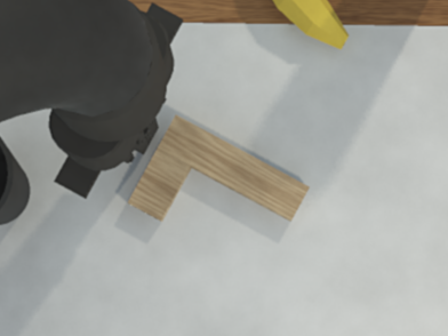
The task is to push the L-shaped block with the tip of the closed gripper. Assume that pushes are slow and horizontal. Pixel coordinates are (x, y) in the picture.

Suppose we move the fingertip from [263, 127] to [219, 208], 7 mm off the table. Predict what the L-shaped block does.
It slides, and turns clockwise by about 30° (seen from above).
